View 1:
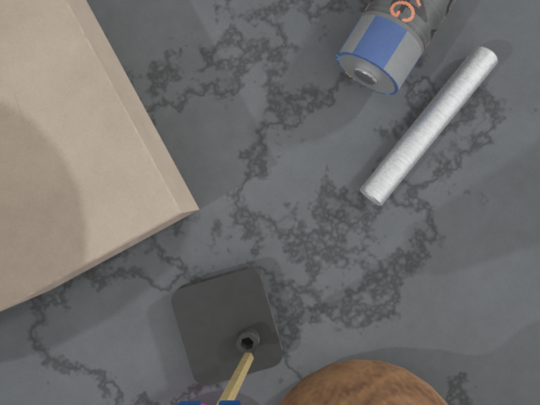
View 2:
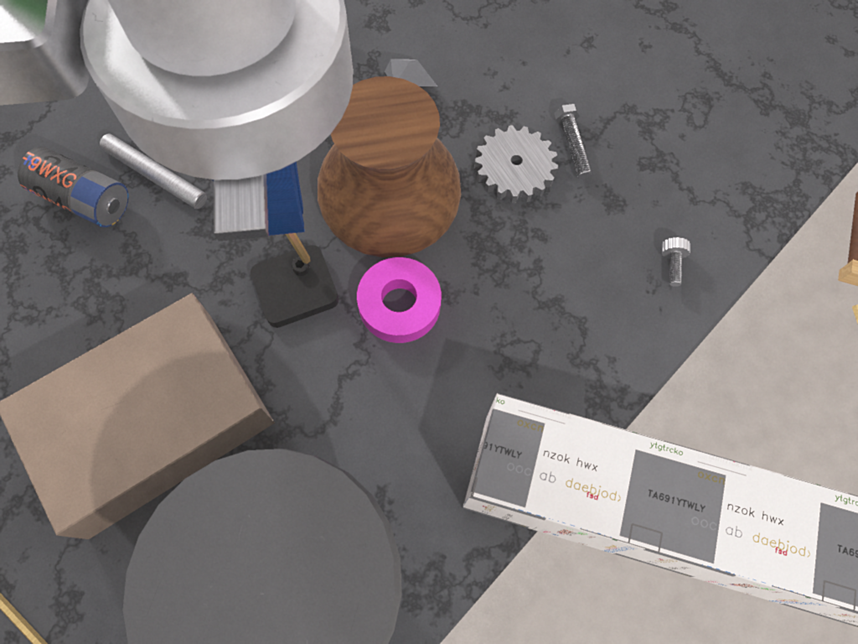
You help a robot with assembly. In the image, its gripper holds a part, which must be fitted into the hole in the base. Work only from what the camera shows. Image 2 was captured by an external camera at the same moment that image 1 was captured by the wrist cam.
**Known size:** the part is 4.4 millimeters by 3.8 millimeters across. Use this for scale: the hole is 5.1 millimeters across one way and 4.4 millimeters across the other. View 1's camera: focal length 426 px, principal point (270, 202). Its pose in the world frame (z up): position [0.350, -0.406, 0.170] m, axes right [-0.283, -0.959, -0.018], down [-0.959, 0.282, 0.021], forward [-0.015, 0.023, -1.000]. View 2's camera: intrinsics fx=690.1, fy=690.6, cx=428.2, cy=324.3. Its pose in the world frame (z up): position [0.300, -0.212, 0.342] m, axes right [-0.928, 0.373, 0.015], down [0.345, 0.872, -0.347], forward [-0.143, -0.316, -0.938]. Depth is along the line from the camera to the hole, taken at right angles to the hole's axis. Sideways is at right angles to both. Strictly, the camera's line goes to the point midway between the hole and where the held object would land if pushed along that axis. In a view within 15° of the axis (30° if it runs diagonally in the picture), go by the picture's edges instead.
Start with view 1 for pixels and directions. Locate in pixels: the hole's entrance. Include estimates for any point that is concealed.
(247, 343)

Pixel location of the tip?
(248, 357)

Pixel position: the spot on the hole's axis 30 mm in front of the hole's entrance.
(239, 378)

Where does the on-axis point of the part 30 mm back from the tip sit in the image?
(231, 389)

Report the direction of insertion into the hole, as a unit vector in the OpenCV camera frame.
[0.02, -0.02, 1.00]

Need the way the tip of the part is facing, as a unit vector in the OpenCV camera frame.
[0.11, 0.04, 0.99]

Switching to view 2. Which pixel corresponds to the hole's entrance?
(299, 264)

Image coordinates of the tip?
(306, 260)

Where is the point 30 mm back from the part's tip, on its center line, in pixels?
(293, 238)

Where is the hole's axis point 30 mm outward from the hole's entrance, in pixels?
(289, 237)

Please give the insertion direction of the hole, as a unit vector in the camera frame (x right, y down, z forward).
[-0.02, 0.35, 0.94]

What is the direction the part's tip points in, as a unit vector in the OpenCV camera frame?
[0.04, 0.25, 0.97]

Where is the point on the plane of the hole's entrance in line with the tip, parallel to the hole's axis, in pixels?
(307, 262)

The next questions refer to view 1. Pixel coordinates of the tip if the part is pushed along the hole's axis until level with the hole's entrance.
(248, 354)

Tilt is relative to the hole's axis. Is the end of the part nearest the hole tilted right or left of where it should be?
right

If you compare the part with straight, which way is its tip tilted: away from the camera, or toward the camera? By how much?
Away from the camera, 3 degrees

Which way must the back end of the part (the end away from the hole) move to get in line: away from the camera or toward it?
Away from the camera

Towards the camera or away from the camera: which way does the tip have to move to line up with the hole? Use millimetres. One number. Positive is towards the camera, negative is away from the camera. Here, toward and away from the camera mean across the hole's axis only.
3.9

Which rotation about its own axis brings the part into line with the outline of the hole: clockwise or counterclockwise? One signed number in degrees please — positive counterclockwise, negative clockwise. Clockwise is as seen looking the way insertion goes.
15

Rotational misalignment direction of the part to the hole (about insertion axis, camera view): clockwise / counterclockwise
clockwise

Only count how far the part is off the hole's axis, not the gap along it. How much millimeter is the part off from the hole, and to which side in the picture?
1.4 mm to the right
